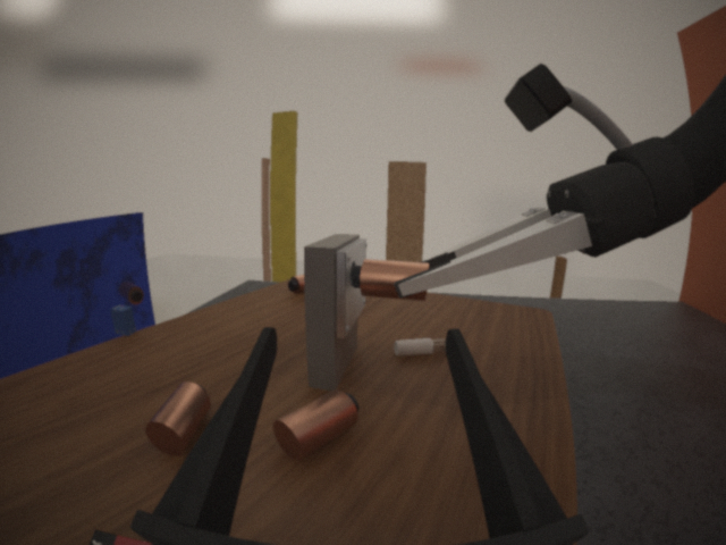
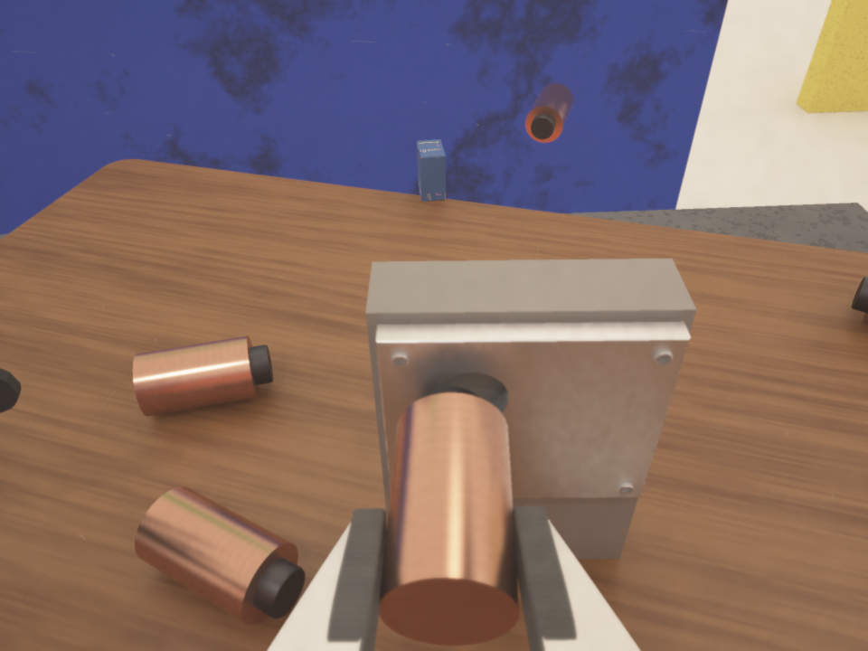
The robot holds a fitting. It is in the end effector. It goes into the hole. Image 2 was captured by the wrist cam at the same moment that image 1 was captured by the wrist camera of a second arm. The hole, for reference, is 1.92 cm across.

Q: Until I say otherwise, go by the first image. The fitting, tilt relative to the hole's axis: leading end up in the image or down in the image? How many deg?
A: 0°

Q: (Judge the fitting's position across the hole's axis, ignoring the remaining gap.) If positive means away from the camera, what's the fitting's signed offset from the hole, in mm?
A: -4 mm

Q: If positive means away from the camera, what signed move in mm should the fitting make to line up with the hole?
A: +4 mm

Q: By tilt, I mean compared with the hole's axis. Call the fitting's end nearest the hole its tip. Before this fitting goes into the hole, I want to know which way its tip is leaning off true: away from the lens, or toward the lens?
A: Away from the lens

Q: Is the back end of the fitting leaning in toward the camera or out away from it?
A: toward
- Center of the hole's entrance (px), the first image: [353, 273]
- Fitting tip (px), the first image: [354, 276]
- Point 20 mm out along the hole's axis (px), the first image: [379, 275]
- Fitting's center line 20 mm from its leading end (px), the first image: [381, 278]
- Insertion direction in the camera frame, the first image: [-0.98, -0.06, 0.20]
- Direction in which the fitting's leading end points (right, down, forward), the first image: [-0.97, -0.07, 0.23]
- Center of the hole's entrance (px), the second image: [471, 399]
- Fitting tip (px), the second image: [452, 409]
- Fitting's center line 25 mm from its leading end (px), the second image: [451, 492]
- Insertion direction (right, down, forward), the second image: [0.00, -0.65, 0.76]
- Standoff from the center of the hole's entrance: 2 mm
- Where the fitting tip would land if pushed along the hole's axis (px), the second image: [452, 402]
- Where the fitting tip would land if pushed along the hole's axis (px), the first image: [351, 276]
